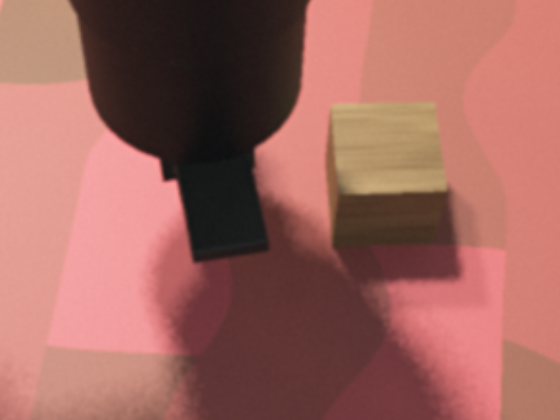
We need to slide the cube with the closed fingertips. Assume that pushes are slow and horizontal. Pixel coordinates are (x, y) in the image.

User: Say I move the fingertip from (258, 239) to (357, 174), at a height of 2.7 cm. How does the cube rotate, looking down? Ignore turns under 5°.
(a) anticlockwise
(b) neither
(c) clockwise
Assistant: a
